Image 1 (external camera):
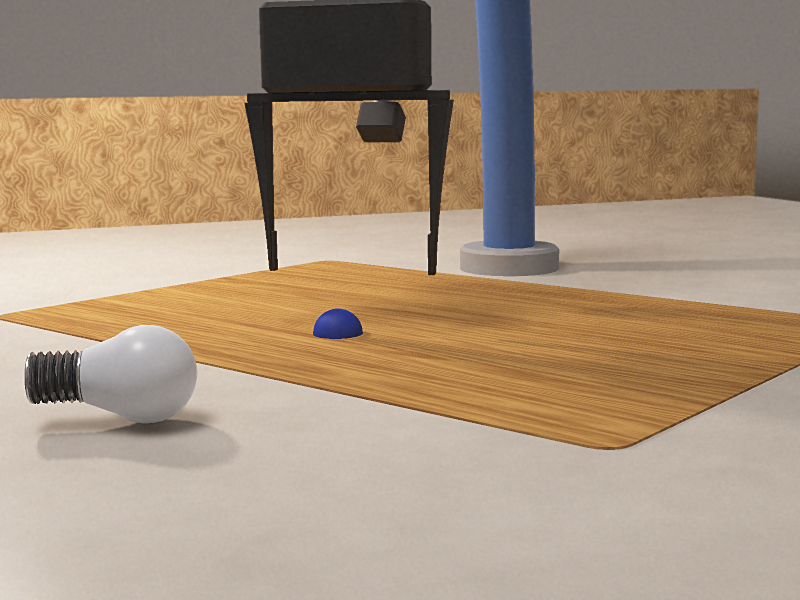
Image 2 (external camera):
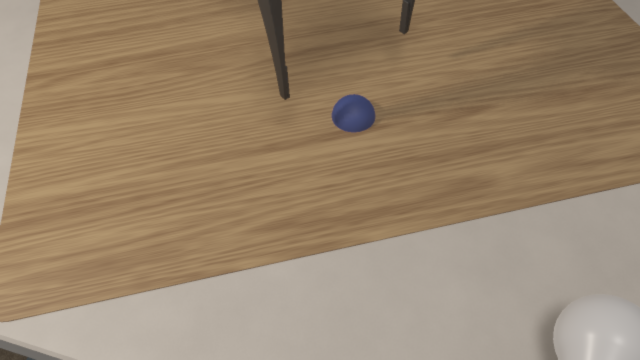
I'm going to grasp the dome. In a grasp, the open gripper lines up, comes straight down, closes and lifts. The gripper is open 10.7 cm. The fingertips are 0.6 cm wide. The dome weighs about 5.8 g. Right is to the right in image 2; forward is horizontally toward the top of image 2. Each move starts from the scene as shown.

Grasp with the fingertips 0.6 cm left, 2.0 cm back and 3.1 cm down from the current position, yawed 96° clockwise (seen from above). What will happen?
It slips out as the fingers close.

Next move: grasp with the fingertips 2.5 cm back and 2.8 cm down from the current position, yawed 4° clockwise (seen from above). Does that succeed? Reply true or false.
false

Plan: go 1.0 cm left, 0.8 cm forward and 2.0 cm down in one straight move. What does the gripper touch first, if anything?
Nothing
